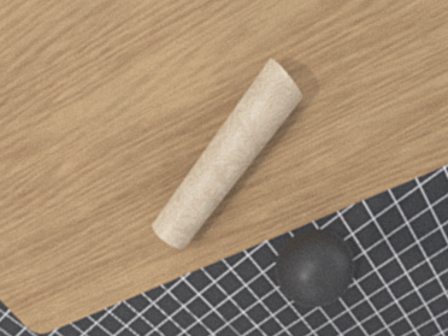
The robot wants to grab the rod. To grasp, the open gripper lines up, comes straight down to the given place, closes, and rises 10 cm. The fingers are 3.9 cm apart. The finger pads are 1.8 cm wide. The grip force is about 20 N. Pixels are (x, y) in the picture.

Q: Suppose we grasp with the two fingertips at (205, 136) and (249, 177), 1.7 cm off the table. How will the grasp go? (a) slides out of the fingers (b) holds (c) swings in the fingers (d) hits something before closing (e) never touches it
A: b
